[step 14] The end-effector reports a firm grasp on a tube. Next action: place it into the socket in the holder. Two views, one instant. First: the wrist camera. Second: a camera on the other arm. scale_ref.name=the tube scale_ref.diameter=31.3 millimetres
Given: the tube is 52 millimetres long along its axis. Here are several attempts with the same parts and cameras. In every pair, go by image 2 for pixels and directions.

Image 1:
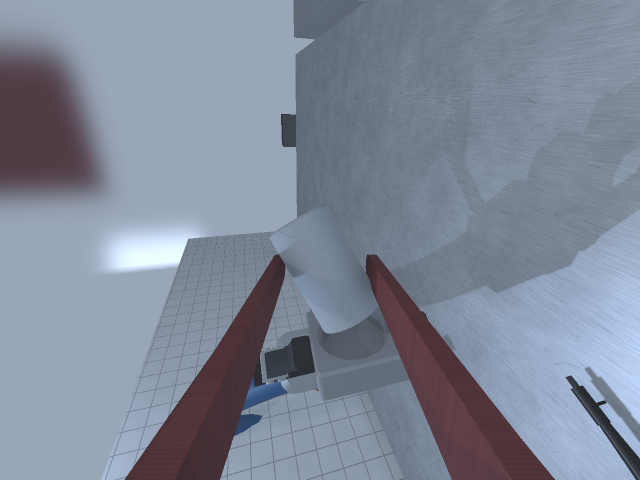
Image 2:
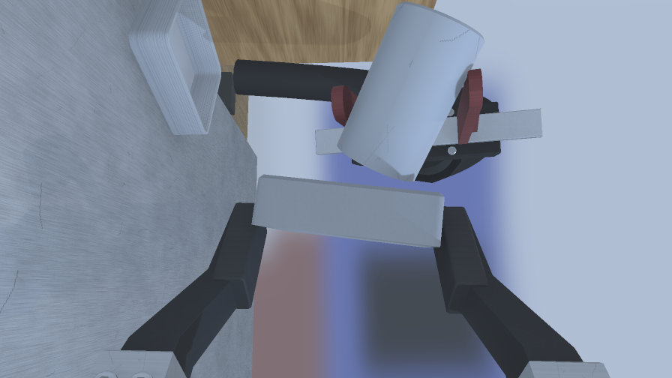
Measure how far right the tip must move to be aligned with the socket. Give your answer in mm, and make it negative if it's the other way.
0

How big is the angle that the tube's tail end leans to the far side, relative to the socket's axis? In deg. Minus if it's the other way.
-24
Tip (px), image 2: (376, 161)
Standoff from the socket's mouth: 13 mm

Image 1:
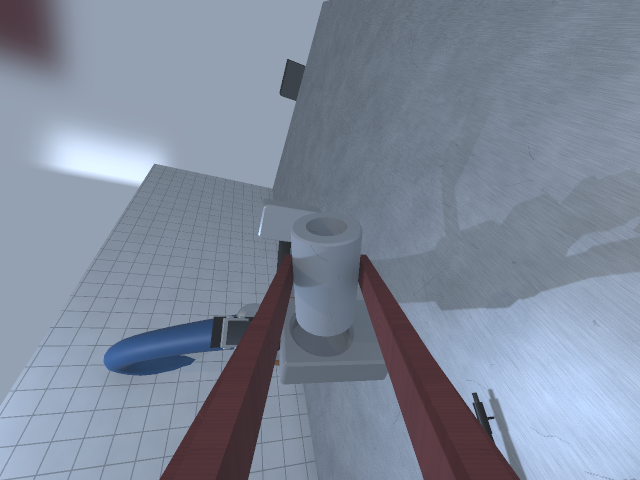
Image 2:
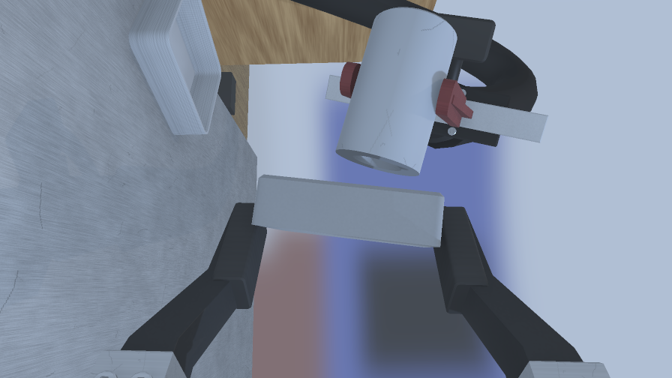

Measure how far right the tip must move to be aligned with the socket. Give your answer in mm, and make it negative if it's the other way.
0

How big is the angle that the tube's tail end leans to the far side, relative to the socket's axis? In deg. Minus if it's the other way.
-3
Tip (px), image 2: (376, 163)
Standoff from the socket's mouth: 12 mm

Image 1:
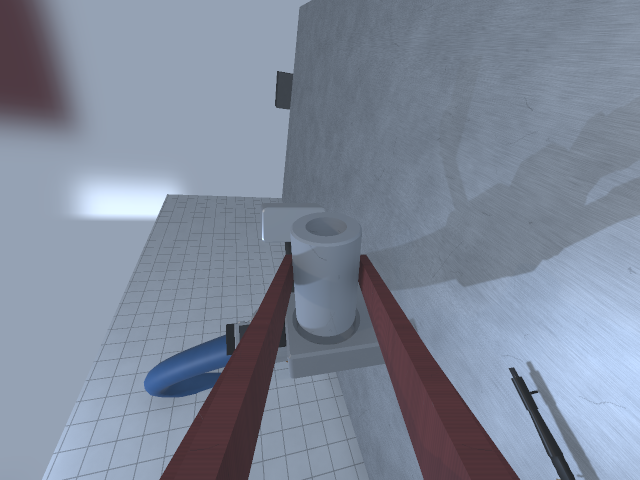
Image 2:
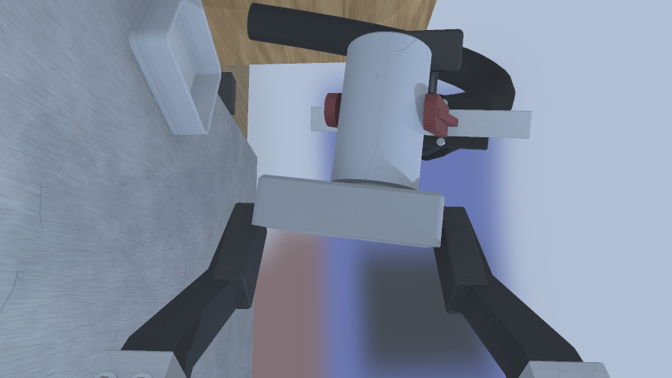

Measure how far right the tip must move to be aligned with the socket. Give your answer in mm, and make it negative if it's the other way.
0

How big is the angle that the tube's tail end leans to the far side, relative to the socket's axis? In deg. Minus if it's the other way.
0
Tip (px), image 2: (373, 187)
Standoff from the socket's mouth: 3 mm

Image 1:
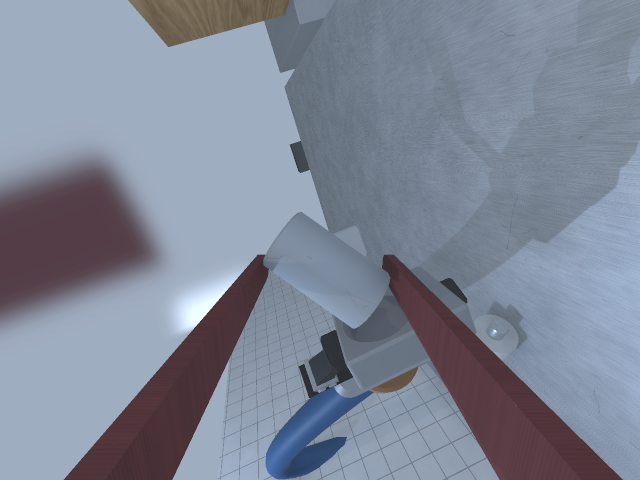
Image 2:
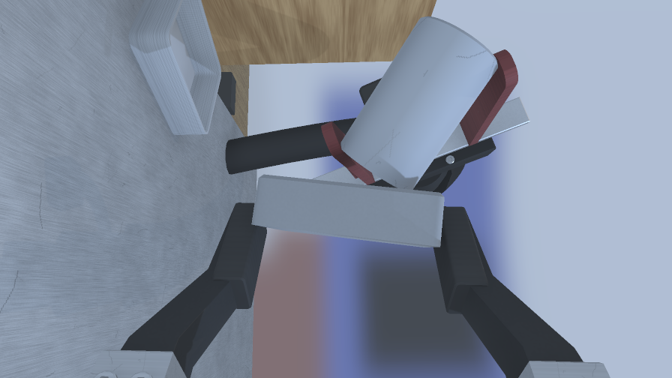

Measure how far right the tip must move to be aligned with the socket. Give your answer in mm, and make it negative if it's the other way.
0

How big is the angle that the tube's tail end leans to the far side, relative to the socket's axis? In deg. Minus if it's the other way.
-19
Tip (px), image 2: (375, 168)
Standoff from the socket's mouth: 10 mm

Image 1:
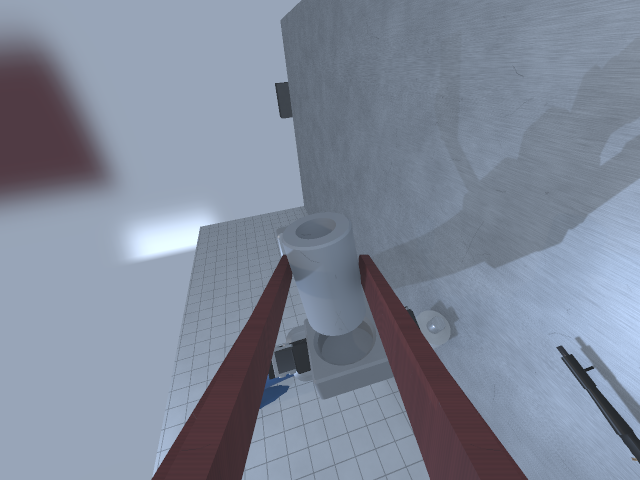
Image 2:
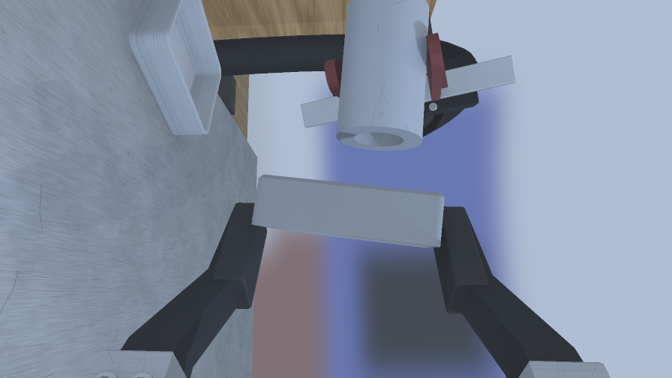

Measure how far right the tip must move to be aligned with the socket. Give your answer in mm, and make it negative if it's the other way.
0

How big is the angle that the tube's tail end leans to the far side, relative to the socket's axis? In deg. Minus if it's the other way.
1
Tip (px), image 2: (378, 139)
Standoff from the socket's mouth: 21 mm
